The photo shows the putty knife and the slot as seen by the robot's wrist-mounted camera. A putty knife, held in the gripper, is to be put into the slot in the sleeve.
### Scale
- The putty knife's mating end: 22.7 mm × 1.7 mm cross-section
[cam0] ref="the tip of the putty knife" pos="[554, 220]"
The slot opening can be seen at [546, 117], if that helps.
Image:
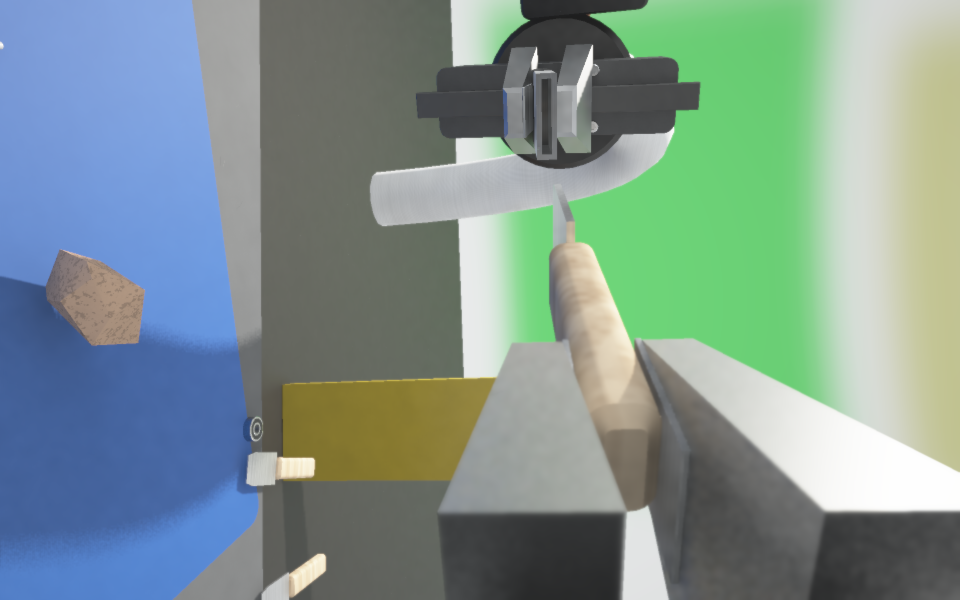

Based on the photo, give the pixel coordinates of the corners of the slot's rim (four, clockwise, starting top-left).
[541, 79], [551, 78], [551, 154], [542, 154]
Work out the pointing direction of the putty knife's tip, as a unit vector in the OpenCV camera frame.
[0.02, -0.41, 0.91]
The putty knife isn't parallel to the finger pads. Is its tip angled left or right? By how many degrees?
1° left
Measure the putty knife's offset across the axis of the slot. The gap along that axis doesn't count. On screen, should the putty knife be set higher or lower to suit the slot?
higher
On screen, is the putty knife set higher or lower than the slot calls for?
lower
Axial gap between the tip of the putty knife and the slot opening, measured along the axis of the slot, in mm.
Unclear when looking along the axis: about 55 to 78 mm. A side view would help.
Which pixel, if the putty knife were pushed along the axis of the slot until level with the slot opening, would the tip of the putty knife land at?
[543, 176]
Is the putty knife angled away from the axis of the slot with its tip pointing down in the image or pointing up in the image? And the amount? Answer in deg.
2° up
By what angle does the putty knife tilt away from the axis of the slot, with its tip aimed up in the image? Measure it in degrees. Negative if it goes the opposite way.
2
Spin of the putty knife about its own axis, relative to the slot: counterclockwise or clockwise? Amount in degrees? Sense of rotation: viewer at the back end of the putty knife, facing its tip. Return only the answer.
0°
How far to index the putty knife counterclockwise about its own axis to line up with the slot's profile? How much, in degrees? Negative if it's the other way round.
0
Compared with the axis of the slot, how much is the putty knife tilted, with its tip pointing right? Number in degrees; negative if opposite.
-1
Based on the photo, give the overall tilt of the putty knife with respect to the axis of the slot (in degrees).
3
